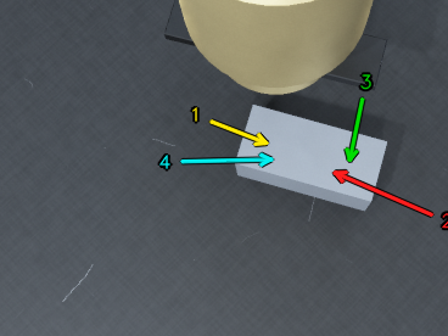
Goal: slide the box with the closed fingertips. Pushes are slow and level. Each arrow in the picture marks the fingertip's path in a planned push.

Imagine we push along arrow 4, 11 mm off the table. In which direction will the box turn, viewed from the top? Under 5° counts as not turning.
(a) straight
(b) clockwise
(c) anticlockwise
a

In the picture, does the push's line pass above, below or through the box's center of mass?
Through it

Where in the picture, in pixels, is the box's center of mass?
(310, 159)

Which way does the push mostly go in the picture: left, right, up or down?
right

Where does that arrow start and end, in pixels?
From (182, 161) to (270, 159)
